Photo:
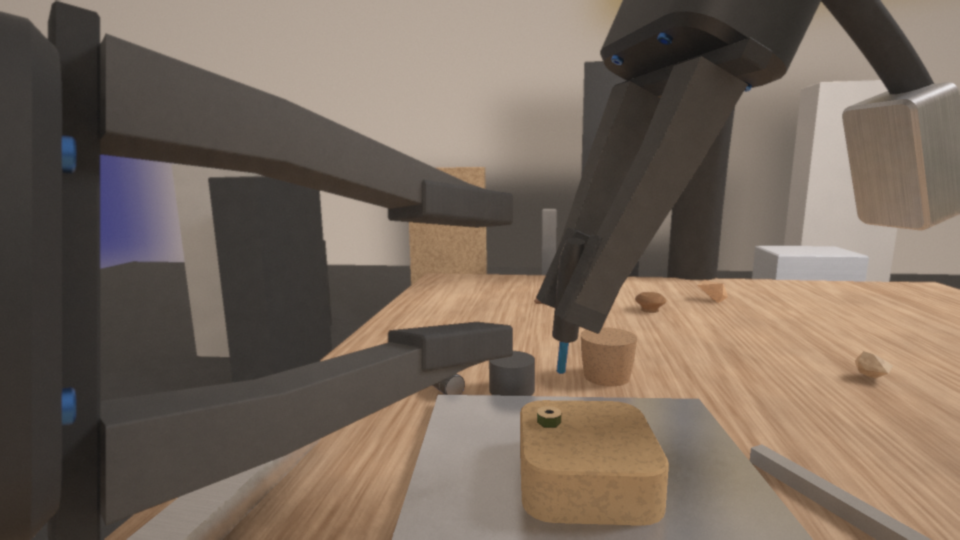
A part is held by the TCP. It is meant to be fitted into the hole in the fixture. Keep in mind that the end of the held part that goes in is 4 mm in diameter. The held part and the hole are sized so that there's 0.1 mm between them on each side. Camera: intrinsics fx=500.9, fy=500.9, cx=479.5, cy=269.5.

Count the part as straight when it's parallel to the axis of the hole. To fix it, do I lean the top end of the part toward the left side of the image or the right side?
Left side
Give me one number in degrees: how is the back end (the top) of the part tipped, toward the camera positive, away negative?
+12°
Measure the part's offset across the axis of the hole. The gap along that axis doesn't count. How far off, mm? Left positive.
-4.5 mm
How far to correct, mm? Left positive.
4.5 mm
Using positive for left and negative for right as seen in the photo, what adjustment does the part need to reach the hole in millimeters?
+4.5 mm
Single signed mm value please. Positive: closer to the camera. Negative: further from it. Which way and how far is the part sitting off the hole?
-1.7
